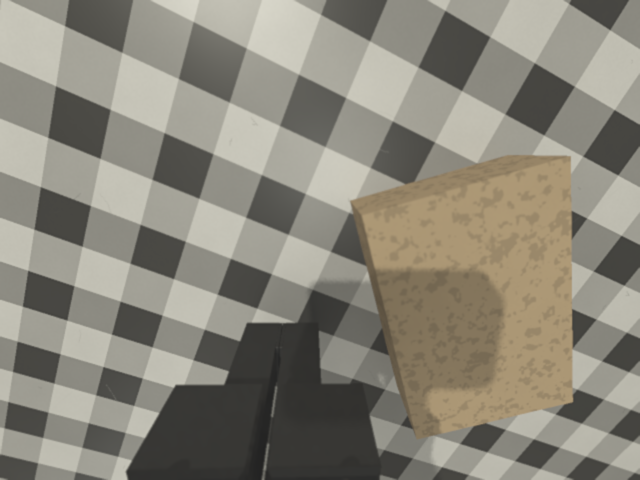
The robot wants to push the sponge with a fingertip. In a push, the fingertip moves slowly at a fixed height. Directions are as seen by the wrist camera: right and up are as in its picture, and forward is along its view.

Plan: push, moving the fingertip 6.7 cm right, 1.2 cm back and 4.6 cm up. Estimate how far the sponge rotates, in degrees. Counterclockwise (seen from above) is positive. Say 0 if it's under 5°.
-43
